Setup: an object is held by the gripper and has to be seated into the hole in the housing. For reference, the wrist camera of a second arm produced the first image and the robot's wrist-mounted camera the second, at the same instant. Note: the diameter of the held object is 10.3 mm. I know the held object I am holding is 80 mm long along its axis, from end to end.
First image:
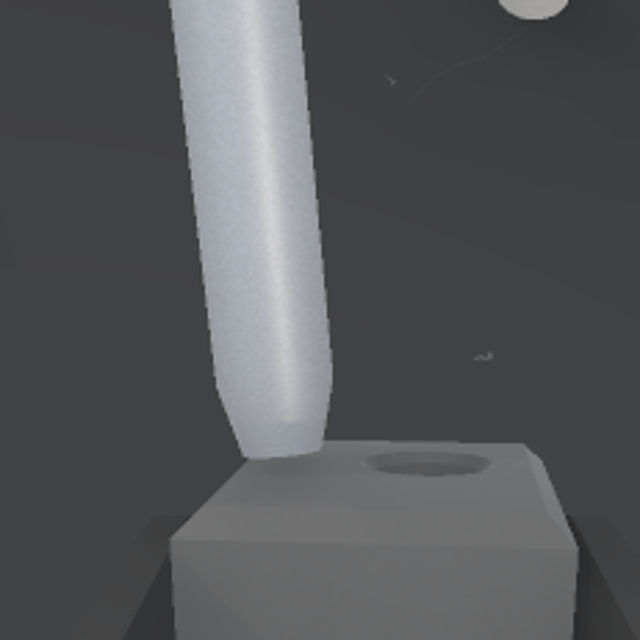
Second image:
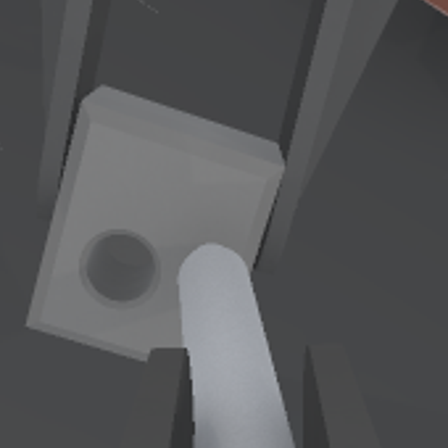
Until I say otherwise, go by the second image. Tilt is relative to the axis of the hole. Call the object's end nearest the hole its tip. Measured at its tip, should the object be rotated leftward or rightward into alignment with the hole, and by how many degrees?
Rightward, 4°

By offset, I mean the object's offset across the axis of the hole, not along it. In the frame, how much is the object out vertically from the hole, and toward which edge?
0.9 mm, toward the top edge

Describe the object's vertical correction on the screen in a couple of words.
Move it down

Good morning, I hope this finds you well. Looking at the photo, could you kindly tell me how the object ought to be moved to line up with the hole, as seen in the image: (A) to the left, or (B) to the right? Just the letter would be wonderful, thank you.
A

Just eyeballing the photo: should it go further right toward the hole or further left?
It should go further left.

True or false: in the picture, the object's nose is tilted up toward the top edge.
True
